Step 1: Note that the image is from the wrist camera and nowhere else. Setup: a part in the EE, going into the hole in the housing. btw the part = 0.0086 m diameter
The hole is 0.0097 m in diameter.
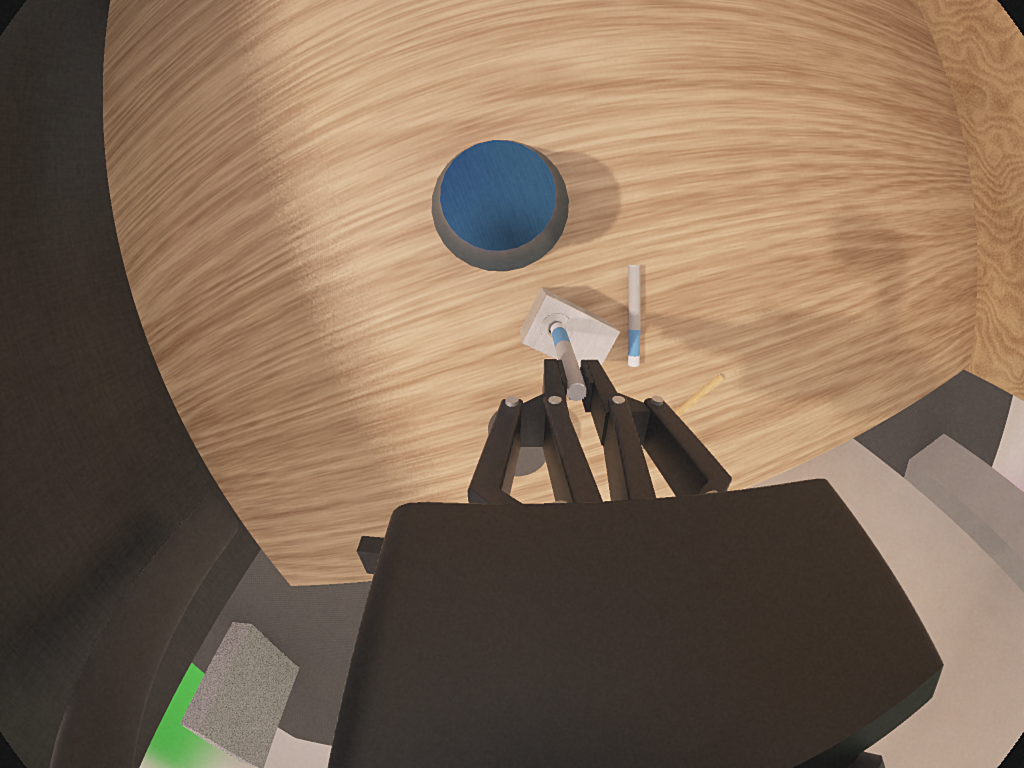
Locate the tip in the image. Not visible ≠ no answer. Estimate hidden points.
(557, 329)
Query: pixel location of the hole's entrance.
(556, 329)
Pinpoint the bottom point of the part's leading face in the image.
(557, 335)
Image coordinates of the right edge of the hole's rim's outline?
(564, 329)
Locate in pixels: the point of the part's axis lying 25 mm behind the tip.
(563, 346)
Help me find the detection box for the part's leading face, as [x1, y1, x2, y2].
[551, 322, 564, 335]
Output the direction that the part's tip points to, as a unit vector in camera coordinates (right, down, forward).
[0.00, -0.48, 0.88]
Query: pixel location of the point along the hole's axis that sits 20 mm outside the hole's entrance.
(561, 337)
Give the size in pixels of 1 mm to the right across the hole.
1.6
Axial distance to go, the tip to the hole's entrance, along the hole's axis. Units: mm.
Can't tell exactly from nearly end-on: about 0 to 19 mm. A side view would help.
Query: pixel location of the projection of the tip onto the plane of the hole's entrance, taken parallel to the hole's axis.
(555, 325)
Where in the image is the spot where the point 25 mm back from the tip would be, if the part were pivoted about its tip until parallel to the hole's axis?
(564, 339)
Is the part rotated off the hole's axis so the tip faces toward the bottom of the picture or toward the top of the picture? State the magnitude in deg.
8.0° up
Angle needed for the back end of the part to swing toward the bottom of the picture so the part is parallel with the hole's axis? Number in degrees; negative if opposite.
-8.0
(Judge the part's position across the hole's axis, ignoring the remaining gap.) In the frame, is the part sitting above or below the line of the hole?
Above
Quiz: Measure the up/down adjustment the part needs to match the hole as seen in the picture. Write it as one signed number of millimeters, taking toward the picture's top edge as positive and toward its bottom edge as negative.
-2.4 mm
